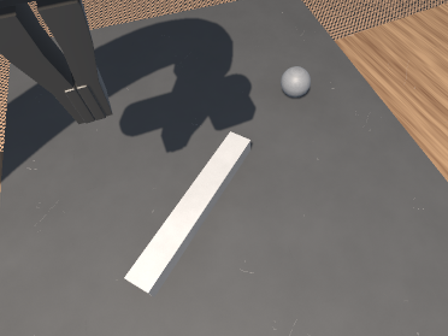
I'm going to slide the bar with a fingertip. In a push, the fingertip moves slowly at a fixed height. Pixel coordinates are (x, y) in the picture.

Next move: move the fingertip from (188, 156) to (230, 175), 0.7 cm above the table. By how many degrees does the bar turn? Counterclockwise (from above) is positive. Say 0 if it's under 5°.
-24
